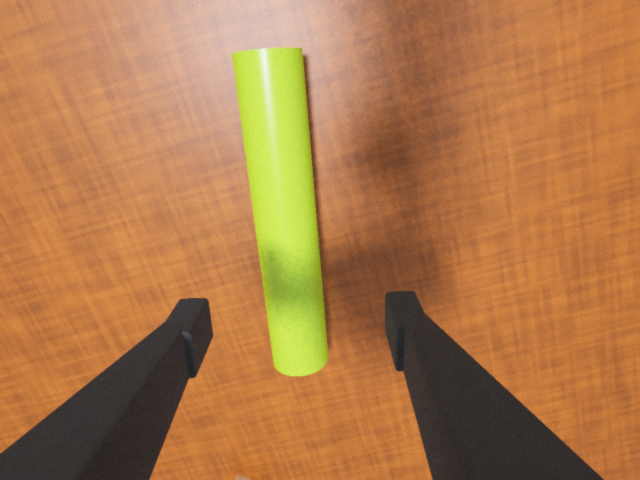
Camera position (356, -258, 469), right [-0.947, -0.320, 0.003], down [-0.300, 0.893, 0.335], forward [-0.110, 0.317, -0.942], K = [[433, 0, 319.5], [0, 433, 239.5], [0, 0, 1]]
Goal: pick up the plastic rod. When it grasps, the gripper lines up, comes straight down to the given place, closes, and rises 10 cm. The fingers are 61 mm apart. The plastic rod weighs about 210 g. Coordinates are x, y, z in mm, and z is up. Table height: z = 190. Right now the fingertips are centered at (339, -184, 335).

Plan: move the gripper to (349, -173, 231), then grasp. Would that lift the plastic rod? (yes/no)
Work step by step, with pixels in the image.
Open fingertips: (230, 239) and (335, 235)
Their height above the table: 41 mm
Way in: clear.
Between the pads: nothing. They close 2 mm short of it.
Answer: no
